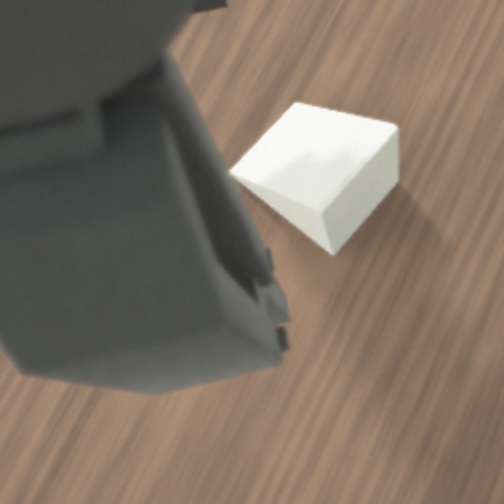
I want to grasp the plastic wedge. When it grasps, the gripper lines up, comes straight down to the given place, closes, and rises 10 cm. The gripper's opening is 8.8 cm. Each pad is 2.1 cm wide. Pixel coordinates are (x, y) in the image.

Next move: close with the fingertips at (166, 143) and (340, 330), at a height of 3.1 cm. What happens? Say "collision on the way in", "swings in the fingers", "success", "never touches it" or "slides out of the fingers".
never touches it
